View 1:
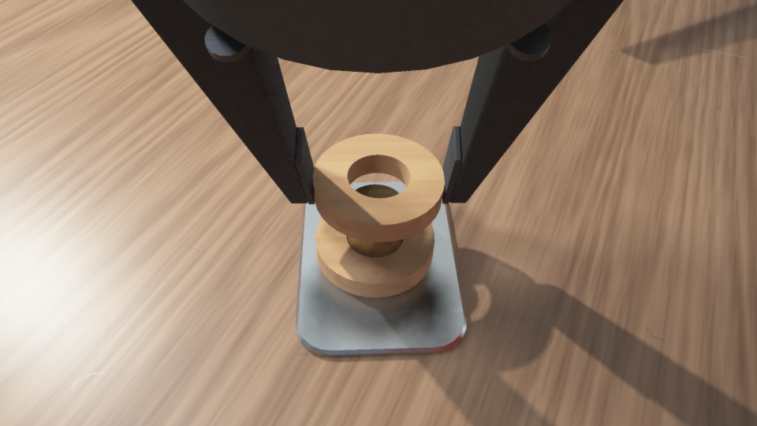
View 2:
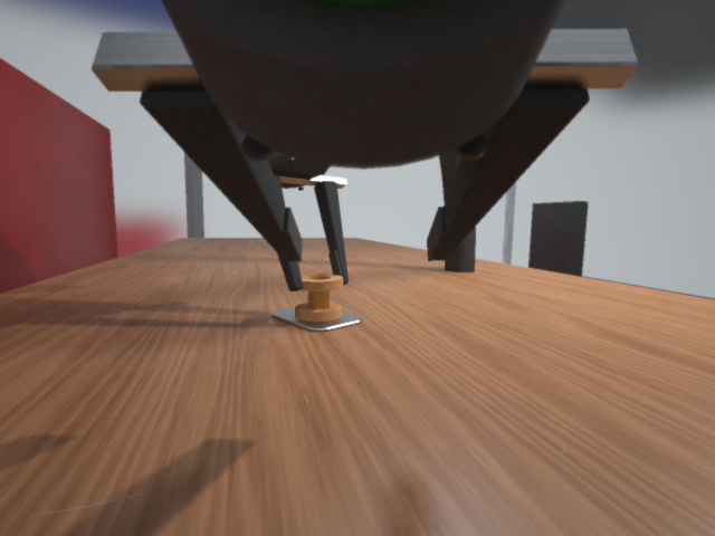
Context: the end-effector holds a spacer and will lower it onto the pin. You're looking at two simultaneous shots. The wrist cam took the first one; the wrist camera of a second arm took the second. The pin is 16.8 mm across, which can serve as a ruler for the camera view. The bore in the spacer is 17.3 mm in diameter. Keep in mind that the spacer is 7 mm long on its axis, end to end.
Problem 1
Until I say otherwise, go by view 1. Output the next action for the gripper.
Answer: Move the spacer 0.7 mm to the left and 1.7 mm toward the viewer. Then push it straight on.
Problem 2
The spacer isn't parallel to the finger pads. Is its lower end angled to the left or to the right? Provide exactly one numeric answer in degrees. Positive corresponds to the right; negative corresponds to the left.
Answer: -2
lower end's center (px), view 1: (378, 193)
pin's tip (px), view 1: (375, 204)
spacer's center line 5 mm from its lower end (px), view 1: (378, 181)
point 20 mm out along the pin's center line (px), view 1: (376, 151)
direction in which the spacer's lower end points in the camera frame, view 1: [-0.03, 0.68, 0.74]
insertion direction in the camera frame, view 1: [-0.01, 0.68, 0.74]
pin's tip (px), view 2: (318, 290)
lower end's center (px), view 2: (319, 287)
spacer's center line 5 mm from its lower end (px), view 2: (319, 280)
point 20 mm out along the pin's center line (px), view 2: (318, 264)
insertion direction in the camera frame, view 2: [-0.02, 0.99, 0.12]
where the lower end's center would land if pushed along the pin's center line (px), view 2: (319, 290)
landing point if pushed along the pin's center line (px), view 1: (377, 200)
